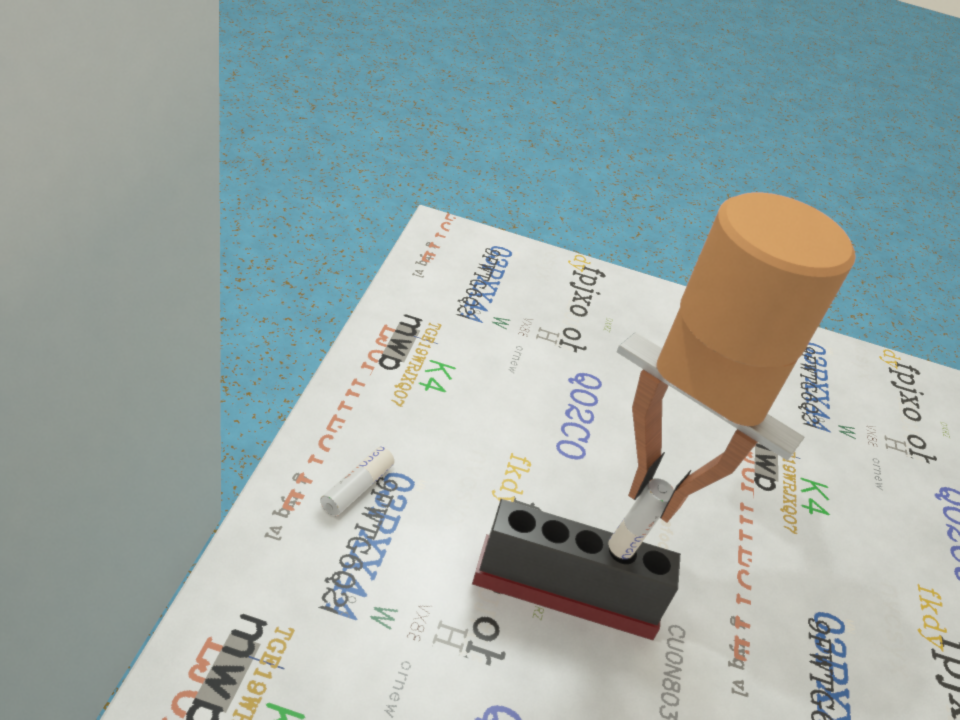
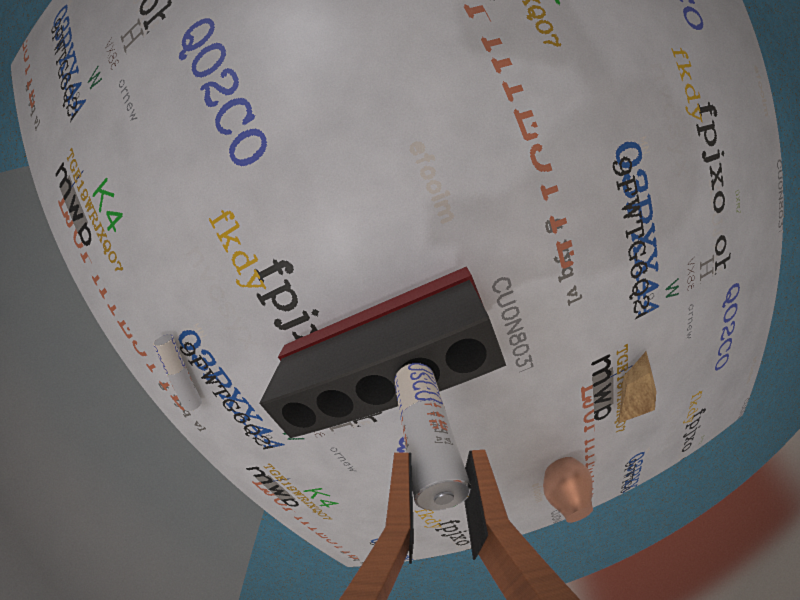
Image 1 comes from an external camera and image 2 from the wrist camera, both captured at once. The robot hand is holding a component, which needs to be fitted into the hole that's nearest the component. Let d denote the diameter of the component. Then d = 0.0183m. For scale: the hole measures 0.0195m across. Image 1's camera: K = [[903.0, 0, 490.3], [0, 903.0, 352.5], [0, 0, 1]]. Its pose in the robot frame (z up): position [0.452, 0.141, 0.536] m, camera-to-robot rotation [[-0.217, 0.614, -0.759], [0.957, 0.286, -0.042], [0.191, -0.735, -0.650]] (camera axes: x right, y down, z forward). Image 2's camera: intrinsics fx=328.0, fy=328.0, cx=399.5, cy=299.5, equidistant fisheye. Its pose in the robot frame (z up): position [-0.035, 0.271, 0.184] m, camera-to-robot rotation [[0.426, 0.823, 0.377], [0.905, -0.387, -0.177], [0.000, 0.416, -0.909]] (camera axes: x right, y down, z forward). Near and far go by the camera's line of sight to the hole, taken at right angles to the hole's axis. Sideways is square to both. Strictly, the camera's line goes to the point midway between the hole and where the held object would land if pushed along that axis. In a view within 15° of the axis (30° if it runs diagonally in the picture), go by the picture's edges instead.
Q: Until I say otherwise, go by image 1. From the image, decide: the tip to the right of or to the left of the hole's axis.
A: left
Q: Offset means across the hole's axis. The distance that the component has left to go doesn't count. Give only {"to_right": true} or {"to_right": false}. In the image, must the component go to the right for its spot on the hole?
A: {"to_right": true}
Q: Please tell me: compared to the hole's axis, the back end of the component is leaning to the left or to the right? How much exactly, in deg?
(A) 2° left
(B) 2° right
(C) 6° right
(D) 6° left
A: C
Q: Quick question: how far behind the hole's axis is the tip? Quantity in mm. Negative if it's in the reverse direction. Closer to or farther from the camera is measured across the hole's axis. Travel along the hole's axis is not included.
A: 0
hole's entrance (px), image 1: (622, 552)
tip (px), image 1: (621, 547)
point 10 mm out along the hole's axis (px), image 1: (627, 543)
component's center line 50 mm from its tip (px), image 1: (651, 503)
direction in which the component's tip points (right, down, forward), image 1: [-0.30, 0.69, 0.66]
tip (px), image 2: (414, 379)
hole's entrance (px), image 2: (419, 374)
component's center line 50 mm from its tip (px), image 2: (434, 462)
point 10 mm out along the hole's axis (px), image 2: (420, 388)
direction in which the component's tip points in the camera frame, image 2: [-0.11, -0.38, 0.92]
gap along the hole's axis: 3 mm
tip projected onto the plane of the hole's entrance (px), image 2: (414, 374)
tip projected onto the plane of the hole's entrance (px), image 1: (619, 550)
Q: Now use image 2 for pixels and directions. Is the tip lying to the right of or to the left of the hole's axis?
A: left
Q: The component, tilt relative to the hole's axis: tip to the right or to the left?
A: left
